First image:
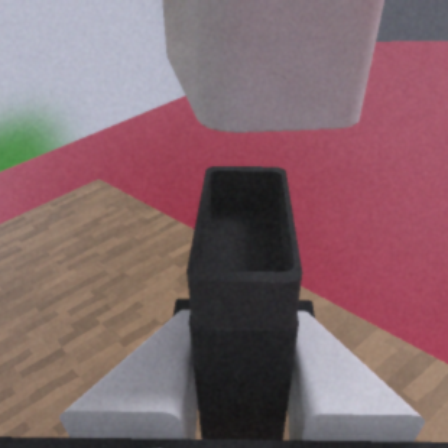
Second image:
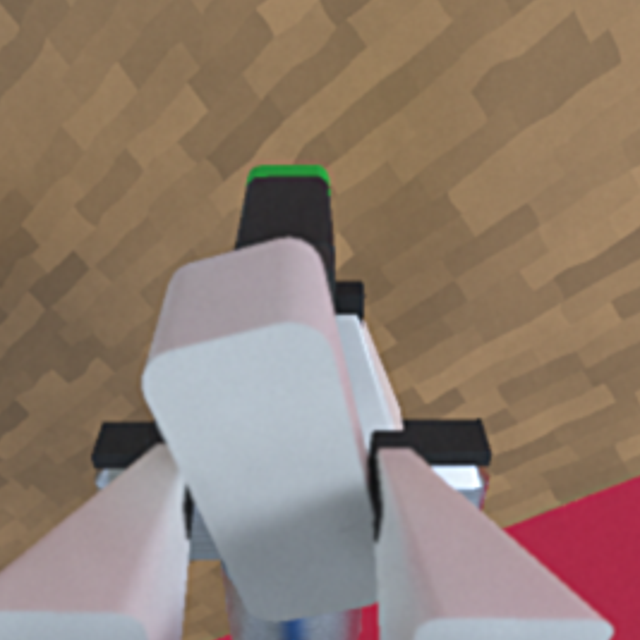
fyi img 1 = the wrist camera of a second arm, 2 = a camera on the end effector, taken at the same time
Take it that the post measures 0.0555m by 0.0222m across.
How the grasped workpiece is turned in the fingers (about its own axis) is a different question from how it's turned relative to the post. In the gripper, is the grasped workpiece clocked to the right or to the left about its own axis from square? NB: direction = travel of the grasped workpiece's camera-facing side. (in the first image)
right
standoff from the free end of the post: 24 mm
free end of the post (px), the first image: [245, 212]
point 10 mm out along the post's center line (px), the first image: [245, 168]
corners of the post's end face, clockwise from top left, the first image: [206, 165], [285, 166], [304, 282], [184, 280]
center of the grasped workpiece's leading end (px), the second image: [281, 398]
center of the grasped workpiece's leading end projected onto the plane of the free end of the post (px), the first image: [244, 192]

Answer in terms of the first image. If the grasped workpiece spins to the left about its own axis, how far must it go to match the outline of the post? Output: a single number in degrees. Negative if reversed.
14
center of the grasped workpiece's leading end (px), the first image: [246, 82]
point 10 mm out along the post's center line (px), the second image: [284, 405]
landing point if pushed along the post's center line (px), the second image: [283, 342]
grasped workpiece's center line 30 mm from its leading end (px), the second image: [282, 494]

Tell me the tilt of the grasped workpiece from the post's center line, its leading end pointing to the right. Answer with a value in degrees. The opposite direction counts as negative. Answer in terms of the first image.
-1

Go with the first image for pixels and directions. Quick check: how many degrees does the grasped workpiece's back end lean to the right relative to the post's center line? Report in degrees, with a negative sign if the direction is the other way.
1

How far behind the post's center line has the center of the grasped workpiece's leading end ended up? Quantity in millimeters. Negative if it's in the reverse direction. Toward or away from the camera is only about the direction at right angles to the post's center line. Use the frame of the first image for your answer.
10

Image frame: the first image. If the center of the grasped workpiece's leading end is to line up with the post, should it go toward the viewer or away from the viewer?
toward
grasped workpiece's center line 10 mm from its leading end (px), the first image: [248, 23]
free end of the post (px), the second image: [285, 382]

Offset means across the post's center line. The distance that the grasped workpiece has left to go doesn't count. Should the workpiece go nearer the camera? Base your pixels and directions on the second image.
No

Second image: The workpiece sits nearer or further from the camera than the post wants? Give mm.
Nearer, 10 mm.
